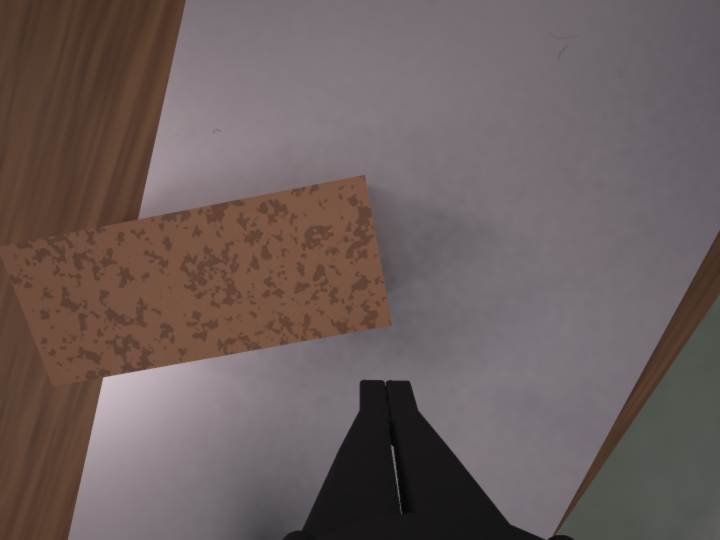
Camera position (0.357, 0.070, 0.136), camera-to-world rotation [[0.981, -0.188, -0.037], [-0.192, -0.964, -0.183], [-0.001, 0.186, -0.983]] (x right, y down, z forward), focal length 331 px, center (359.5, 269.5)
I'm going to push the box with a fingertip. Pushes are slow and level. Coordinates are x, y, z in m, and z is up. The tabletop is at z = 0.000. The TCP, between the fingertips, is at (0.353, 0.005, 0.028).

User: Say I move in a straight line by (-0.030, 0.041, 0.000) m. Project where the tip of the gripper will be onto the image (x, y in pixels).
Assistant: (275, 298)

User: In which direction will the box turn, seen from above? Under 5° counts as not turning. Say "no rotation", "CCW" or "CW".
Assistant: CCW

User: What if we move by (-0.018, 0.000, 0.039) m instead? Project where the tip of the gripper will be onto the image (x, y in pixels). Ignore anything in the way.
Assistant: (324, 491)
